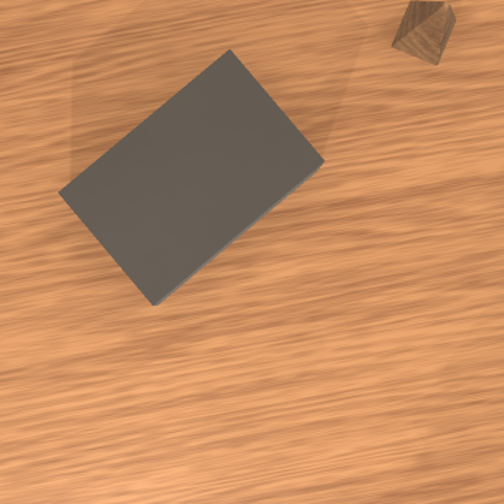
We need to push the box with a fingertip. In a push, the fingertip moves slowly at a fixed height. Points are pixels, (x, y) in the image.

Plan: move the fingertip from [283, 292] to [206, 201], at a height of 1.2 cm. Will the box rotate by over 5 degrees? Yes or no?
No
